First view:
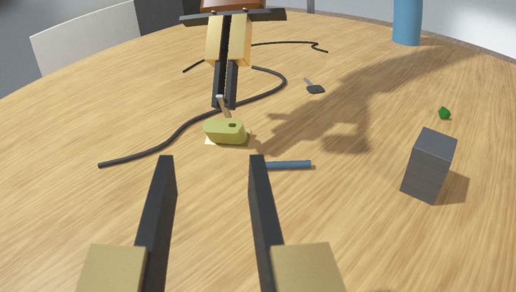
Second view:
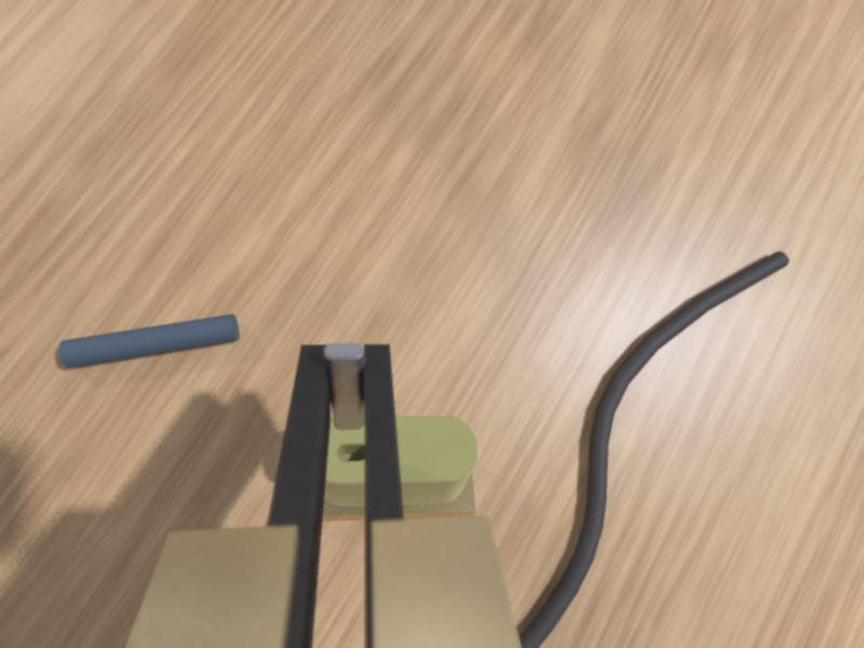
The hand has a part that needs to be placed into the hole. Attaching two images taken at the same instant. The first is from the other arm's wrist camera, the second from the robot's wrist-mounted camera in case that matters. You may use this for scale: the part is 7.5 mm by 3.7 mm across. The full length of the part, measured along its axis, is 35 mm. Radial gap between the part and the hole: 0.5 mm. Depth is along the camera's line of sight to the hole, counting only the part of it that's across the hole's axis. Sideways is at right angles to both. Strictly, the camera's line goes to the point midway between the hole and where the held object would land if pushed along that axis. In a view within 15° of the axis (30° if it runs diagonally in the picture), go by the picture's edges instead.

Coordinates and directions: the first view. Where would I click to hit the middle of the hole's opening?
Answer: (232, 125)
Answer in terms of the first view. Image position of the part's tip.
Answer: (228, 116)
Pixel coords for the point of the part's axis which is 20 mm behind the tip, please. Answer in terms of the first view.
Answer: (223, 105)
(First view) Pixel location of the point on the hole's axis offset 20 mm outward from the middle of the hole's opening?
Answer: (227, 114)
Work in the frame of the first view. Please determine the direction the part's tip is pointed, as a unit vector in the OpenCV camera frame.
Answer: [0.16, 0.47, 0.86]
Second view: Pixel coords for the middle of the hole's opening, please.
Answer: (352, 452)
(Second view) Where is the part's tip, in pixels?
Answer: (349, 423)
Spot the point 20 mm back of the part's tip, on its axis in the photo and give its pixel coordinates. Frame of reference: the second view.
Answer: (346, 386)
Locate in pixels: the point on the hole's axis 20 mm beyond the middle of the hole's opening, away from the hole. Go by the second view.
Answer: (350, 423)
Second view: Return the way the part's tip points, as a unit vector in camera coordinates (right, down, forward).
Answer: [-0.11, 0.55, 0.83]
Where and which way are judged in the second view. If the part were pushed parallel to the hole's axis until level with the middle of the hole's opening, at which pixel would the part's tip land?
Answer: (350, 448)
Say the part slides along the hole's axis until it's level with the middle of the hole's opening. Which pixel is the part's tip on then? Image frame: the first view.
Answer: (232, 125)
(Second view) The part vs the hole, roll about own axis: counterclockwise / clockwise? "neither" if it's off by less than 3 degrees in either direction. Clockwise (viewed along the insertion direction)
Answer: neither
